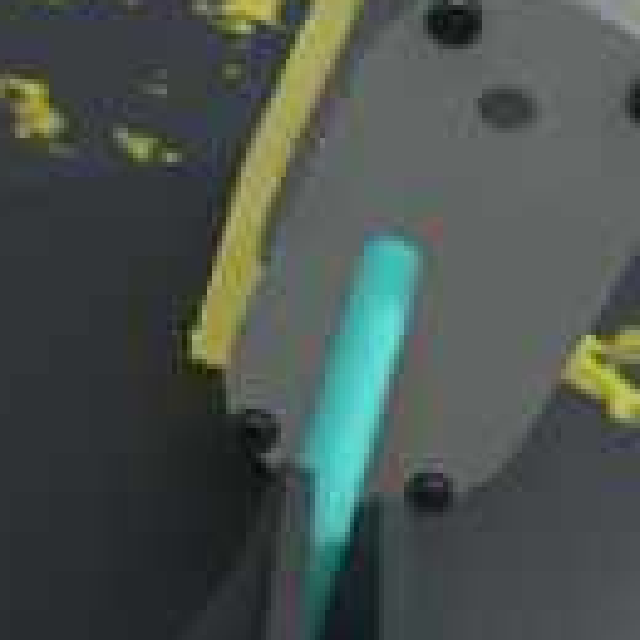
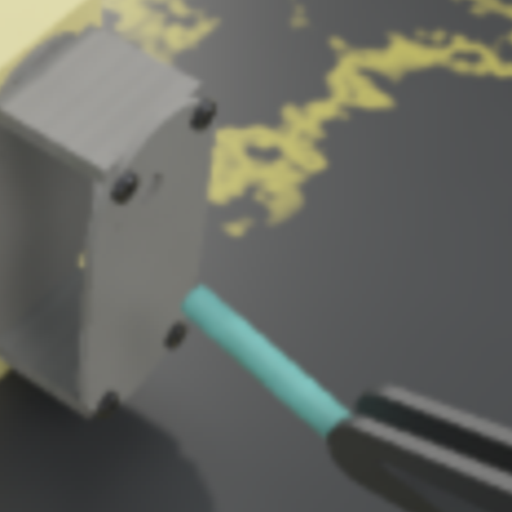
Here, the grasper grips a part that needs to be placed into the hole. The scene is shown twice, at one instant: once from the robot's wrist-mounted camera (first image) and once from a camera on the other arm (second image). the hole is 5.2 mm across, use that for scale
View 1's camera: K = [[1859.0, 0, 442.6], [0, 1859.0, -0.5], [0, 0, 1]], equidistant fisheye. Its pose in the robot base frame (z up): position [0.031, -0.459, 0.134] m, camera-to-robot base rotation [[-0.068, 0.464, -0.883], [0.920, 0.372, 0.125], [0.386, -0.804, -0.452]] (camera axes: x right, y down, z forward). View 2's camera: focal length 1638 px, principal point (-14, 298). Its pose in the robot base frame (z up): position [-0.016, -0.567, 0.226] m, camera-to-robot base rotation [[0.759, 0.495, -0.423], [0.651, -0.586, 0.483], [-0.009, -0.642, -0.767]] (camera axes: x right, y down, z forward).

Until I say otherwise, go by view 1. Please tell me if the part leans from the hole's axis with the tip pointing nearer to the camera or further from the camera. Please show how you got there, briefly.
Tip at (393, 255)
20 mm back along its center line: (337, 449)
If it were straight, that would be at (368, 414)
The difference has a component of 43.7 px further from the camera
At about 10.08 px/mm, that's 43.7 / 10.08 = 4.3 mm
Its tail end leans asin(4.3 / 20) = 12° that way, so its tip points nearer to the camera
Answer: nearer
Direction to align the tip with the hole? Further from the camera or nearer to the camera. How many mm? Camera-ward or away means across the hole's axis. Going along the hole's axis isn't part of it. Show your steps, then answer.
View 1: tip at (393, 255), hole at (505, 112)
View 2: tip at (190, 296), hole at (150, 189)
Let g be the gap along the axis, d the offset away from view 1's camera, and s the offset to the right in view 1
s ≈ -7.9 mm
In view 1 it looks 12.4 mm out along the axis: 0.52 g + 0.85 d + 0.04 s = 12.4
In view 2 it looks 12.4 mm out along the axis: 0.93 g + 0.35 d + 0.14 s = 12.4
Solving: g = 11.6 mm, d = 7.9 mm
Answer: 7.9 mm nearer
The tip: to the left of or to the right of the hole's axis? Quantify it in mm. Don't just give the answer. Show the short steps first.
Tip at (393, 255), hole at (505, 112)
Gap along the axis ≈ 11.7 mm
Pushed straight in, it lands at (405, 177)
Its miss has a component of 92.0 px to the left
Scale that way ≈ 11.66 px/mm
Offset = 92.0 / 11.66 = 7.9 mm
Answer: 7.9 mm left
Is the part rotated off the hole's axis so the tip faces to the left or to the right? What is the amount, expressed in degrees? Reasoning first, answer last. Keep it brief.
Tip at (393, 255)
20 mm back along its center line: (337, 449)
If it were straight, that would be at (368, 414)
The difference has a component of 28.0 px to the left
At about 13.57 px/mm, that's 28.0 / 13.57 = 2.1 mm
Its tail end leans asin(2.1 / 20) = 6° that way, so its tip points to the right
Answer: 6° right
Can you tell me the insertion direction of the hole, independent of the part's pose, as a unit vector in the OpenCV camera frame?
[0.07, -0.46, 0.88]
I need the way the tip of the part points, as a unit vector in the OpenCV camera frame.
[0.19, -0.63, 0.75]
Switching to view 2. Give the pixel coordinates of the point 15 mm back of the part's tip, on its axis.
(270, 367)
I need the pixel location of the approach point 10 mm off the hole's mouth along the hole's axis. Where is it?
(208, 223)
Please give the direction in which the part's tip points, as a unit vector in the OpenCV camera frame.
[-0.72, -0.65, 0.24]
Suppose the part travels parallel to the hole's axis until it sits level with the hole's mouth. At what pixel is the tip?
(124, 256)
